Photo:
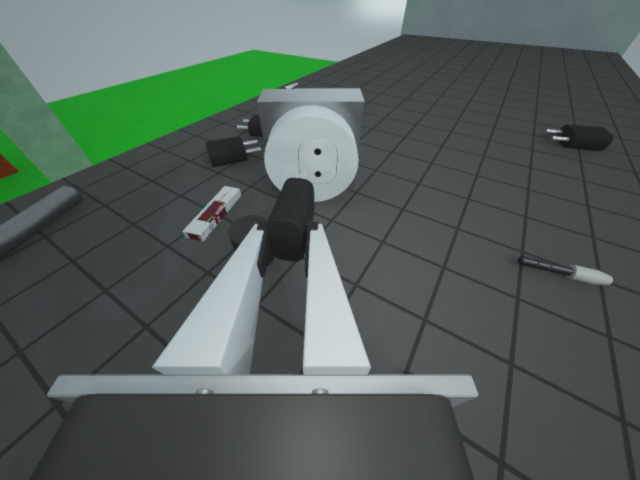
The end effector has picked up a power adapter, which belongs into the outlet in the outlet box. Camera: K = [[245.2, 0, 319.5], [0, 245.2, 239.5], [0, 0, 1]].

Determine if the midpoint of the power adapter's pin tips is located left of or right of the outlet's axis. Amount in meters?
Left, 0.0085 m
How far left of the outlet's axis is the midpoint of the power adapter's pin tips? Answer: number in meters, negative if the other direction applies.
0.0085
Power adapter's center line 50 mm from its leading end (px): (287, 237)
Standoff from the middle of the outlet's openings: 0.0324 m
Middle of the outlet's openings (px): (317, 163)
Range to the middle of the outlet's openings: 19.8 cm
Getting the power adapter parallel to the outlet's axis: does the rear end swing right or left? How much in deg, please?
Right, 9°
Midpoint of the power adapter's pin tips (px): (305, 183)
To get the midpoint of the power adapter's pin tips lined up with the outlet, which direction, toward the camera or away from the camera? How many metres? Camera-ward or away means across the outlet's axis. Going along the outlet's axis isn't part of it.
Away, 0.0030 m
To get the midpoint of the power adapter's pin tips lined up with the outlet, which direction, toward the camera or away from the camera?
Away
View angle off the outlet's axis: 30°
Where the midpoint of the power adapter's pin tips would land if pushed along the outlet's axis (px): (306, 159)
